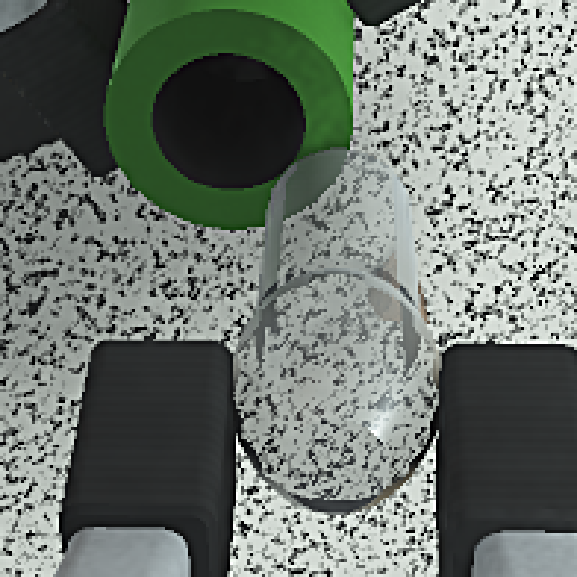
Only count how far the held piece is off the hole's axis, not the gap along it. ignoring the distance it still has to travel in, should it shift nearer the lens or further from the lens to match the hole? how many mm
nearer the lens, 6.7 mm
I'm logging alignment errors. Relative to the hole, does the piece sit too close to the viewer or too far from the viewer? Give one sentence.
It sits too far from the viewer.
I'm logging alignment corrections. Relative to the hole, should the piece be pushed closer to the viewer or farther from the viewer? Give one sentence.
It should be pushed closer to the viewer.
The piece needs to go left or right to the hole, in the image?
Left
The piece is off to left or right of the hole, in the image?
Right
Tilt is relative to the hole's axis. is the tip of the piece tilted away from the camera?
yes
